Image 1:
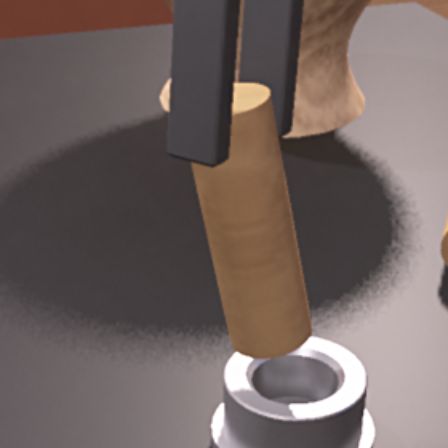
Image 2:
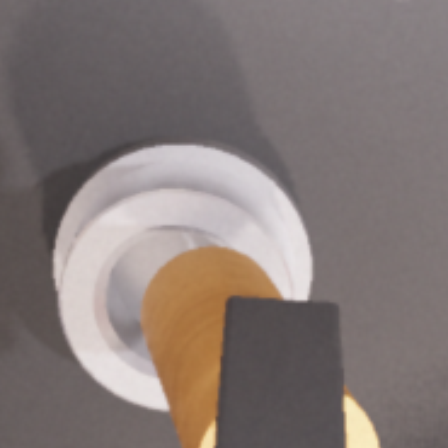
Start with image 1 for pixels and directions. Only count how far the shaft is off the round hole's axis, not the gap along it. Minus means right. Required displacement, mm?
-4.7 mm

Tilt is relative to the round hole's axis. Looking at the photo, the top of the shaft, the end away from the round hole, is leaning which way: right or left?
left

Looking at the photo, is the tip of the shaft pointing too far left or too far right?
It's pointing too far right.

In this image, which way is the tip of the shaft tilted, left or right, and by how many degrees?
Right, 11 degrees
